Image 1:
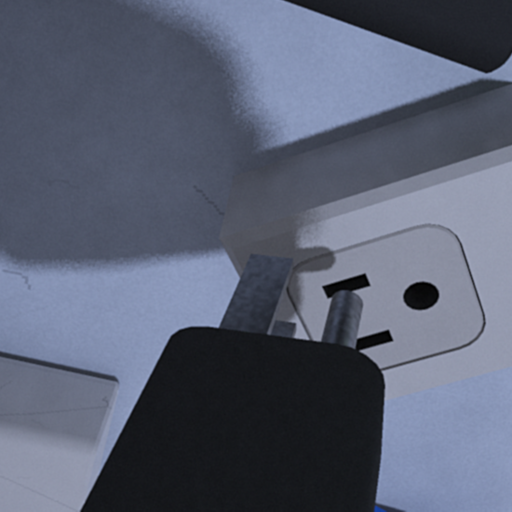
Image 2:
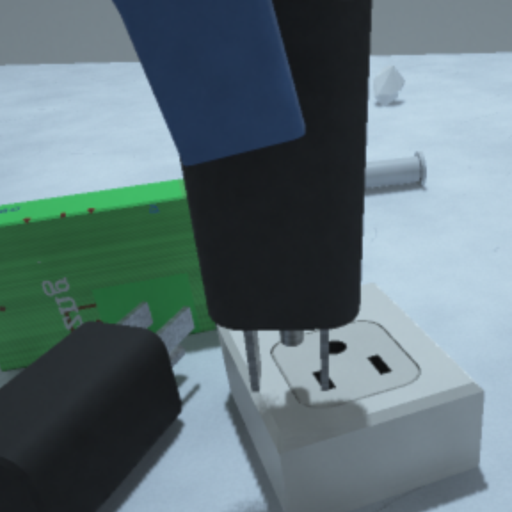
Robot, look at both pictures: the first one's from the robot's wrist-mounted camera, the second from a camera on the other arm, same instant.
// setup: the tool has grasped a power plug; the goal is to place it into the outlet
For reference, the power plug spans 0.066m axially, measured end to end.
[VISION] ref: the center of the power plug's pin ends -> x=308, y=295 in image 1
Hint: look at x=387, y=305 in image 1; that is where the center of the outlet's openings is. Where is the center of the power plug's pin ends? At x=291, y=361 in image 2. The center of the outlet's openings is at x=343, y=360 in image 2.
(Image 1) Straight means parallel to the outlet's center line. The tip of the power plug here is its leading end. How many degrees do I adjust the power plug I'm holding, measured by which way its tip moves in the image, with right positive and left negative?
-12°

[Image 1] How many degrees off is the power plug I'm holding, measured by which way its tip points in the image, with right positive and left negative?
12°

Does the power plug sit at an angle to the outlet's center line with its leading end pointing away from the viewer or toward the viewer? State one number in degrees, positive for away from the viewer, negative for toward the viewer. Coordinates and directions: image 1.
-3

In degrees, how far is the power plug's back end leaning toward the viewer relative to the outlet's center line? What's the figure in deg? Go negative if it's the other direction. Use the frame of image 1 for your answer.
-3

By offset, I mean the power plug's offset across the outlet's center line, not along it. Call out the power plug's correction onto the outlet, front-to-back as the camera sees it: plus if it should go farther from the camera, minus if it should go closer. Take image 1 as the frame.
+10.6 mm

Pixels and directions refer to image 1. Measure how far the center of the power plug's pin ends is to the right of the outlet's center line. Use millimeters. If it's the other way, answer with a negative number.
-12.3

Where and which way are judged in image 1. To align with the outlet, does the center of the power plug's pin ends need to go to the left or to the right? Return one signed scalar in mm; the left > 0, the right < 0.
-12.3

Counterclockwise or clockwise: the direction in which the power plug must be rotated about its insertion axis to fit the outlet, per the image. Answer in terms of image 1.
counterclockwise

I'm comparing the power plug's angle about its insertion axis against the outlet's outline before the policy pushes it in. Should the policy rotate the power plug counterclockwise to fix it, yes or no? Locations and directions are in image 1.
Yes.

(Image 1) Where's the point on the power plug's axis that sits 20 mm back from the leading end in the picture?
x=275, y=407

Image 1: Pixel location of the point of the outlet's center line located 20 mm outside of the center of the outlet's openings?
x=401, y=399

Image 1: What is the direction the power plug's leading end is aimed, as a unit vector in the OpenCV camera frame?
[0.18, -0.51, 0.84]

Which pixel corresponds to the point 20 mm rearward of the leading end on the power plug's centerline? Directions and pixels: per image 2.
x=285, y=277

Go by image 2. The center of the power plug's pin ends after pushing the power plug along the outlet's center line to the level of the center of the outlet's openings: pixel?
x=296, y=399

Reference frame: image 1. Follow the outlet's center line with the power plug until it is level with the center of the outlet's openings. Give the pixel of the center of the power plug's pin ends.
x=309, y=259

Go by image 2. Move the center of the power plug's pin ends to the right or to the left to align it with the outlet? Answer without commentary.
Right
